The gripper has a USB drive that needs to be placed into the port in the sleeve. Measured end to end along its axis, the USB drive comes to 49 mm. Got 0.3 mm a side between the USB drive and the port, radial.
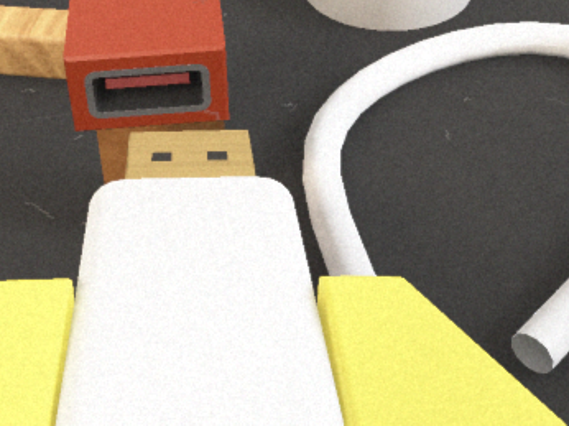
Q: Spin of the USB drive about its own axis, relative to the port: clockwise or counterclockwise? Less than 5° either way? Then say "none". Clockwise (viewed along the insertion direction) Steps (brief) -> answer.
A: Across its leading end, its midline runs from [129, 151] to [248, 148]
Matched to the port, that would run from [130, 154] to [248, 145]
So it's rolled about 3° clockwise
Final answer: none
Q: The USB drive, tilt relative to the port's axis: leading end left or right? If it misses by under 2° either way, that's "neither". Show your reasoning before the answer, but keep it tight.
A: Leading end at [189, 149]
30 mm back along its center line: [195, 339]
If it were straight, that would be at [205, 407]
The difference has a component of 8.2 px left
At about 13.47 px/mm, that's 8.2 / 13.47 = 0.6 mm
Its back end leans asin(0.6 / 30) = 1° that way, so its leading end points right
Final answer: neither
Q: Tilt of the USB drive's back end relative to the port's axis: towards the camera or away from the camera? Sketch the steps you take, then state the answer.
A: Leading end at [189, 149]
30 mm back along its center line: [195, 339]
If it were straight, that would be at [205, 407]
The difference has a component of 58.8 px towards the camera
At about 8.62 px/mm, that's 58.8 / 8.62 = 6.8 mm
Its back end leans asin(6.8 / 30) = 13° that way, so its leading end points away from the camera
Final answer: towards
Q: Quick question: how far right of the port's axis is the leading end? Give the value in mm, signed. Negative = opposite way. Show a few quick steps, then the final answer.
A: Leading end at [189, 149], port at [148, 91]
Gap along the axis ≈ 13.8 mm
Pushed straight in, it lands at [184, 70]
Its miss has a component of 36.5 px right
Scale that way ≈ 8.79 px/mm
Offset = 36.5 / 8.79 = 4.2 mm
Final answer: 4.2
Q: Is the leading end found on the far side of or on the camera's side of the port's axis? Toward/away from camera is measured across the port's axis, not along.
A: camera's side
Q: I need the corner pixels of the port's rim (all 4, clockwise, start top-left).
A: [91, 78], [201, 69], [203, 104], [96, 112]
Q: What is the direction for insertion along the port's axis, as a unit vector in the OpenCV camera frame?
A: [-0.02, -0.56, 0.83]
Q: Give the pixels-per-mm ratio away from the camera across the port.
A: 7.0
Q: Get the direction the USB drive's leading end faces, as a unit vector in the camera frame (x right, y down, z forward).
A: [0.00, -0.35, 0.94]
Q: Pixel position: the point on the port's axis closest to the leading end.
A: [149, 172]
